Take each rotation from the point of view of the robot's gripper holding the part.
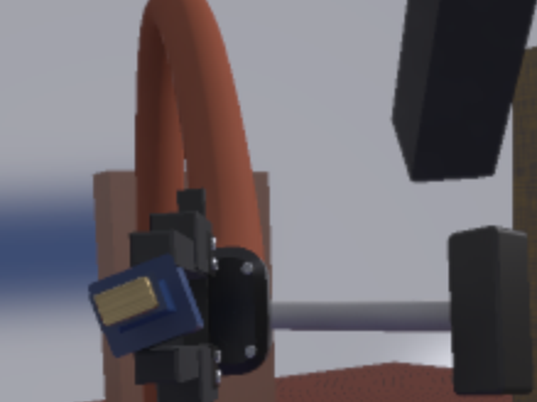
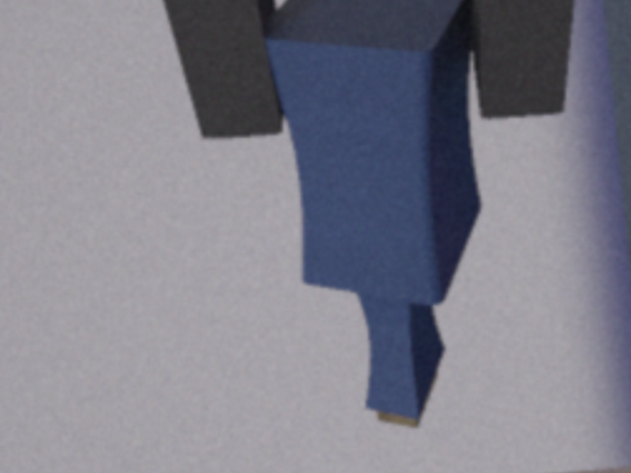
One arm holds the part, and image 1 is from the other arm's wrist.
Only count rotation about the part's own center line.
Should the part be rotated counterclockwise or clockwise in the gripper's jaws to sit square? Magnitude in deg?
Counterclockwise, 19°
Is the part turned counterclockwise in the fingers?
No
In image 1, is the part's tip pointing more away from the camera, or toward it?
Toward
